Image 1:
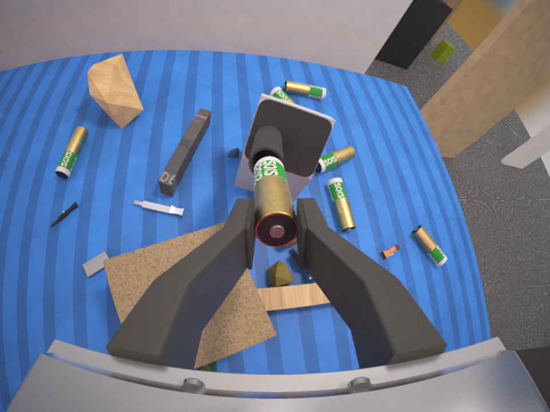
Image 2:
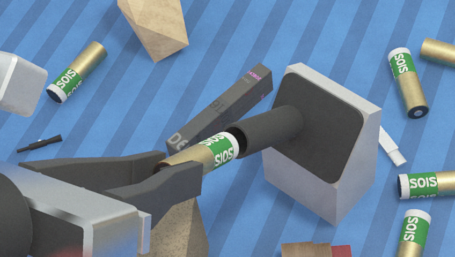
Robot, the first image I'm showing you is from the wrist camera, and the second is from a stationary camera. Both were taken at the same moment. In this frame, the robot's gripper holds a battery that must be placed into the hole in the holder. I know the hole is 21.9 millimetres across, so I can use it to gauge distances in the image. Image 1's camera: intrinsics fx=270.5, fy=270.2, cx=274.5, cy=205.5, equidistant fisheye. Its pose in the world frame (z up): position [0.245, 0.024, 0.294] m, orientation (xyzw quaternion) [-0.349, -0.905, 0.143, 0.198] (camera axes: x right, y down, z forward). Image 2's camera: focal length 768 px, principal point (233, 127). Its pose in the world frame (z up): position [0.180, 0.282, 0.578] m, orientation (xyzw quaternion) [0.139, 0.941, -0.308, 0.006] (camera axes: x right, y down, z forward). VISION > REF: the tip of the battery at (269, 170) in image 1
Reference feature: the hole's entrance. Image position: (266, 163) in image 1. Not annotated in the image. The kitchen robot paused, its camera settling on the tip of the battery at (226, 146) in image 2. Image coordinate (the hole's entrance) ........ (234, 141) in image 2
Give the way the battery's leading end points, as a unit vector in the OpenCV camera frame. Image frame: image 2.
[0.53, -0.26, 0.81]
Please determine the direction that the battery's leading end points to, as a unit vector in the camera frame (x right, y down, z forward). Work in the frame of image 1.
[-0.07, -0.53, 0.85]
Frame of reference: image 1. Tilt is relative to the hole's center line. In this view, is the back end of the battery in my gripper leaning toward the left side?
No
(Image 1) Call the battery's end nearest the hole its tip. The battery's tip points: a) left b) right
a
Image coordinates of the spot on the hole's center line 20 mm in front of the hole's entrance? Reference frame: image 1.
(265, 174)
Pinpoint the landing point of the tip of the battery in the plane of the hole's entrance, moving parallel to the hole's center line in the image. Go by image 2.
(237, 142)
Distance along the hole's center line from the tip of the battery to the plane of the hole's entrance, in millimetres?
13.5 mm
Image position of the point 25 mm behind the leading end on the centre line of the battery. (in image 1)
(271, 186)
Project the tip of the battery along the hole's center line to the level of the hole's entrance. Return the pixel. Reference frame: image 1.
(269, 163)
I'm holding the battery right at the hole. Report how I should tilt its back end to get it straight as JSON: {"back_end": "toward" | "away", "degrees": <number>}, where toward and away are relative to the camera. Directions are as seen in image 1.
{"back_end": "toward", "degrees": 2}
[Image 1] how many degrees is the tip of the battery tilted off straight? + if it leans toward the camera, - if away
+2°
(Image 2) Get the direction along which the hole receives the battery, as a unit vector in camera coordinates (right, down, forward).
[0.59, -0.21, 0.78]
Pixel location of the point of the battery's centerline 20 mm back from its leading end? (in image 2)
(210, 154)
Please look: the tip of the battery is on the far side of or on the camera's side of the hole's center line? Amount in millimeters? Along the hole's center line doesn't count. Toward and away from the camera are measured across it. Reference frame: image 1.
0.3 mm to the camera's side
